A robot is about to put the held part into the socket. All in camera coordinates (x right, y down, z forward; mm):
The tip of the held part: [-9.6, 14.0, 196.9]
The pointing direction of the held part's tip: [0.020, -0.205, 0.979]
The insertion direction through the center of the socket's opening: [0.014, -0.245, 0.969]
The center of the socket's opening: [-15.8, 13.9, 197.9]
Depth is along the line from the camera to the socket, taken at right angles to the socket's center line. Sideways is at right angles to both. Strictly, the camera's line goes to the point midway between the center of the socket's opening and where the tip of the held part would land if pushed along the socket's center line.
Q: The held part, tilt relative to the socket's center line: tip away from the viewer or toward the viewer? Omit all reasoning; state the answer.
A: away
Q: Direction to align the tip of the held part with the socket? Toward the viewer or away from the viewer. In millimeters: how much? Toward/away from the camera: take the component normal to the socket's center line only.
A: away, 1.6 mm
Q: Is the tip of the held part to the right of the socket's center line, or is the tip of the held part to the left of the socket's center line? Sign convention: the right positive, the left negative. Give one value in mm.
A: 6.0
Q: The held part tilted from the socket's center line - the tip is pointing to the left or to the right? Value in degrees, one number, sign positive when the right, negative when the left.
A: 1
